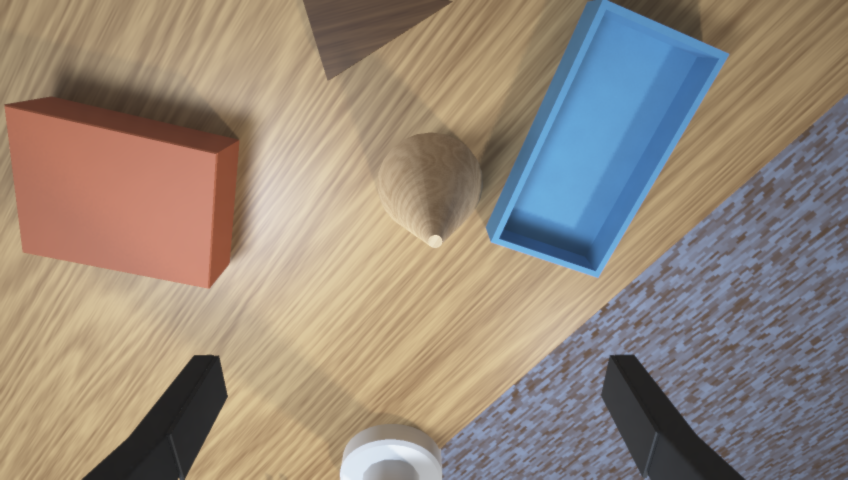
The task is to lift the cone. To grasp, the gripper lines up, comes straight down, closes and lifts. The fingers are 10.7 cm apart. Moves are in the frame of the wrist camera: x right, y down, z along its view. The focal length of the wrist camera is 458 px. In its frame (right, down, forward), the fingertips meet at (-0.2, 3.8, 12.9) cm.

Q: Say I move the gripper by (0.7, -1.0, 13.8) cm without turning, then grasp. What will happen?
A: The fingers miss it, and close on air.

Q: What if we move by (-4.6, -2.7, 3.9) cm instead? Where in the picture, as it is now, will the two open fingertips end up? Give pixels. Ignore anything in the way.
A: (145, 271) and (438, 271)

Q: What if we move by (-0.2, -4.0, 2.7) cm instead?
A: (252, 234) and (568, 235)

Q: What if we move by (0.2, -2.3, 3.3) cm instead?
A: (270, 282) and (572, 283)
